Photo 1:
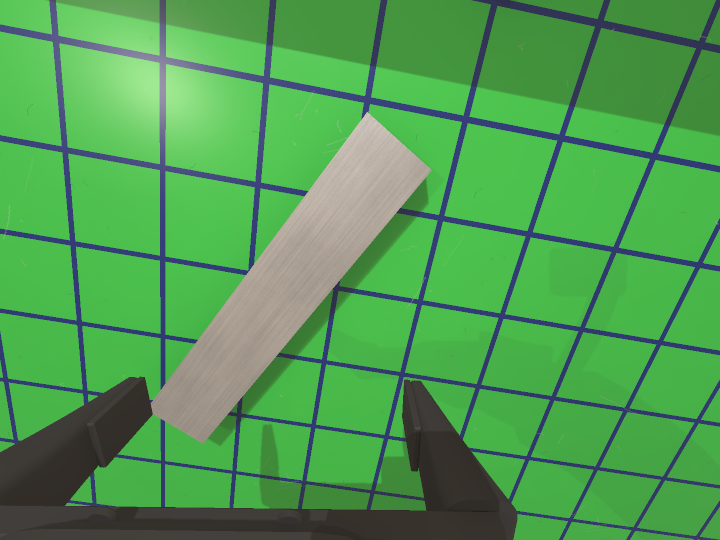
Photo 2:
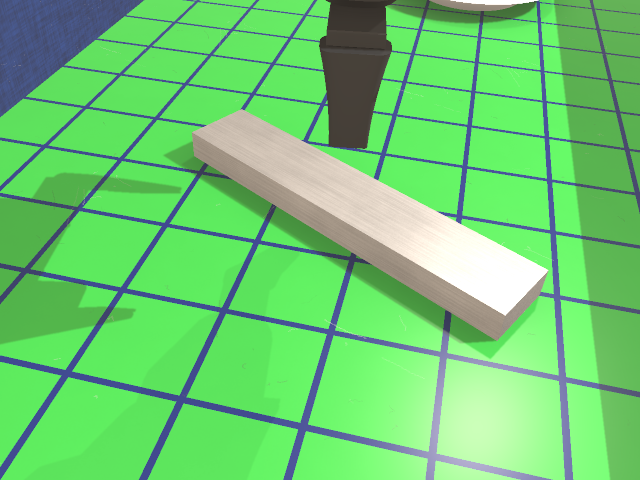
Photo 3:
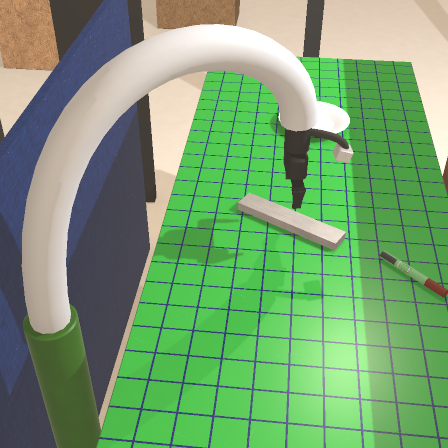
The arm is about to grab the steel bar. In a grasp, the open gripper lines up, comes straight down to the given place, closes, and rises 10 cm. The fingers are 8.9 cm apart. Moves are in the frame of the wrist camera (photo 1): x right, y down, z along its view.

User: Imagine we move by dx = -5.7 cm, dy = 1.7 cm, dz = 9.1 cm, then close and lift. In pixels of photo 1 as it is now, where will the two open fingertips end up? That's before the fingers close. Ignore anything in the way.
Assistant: (156, 365) and (294, 366)

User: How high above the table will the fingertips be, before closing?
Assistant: 1.1 cm

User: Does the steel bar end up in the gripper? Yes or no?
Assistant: No
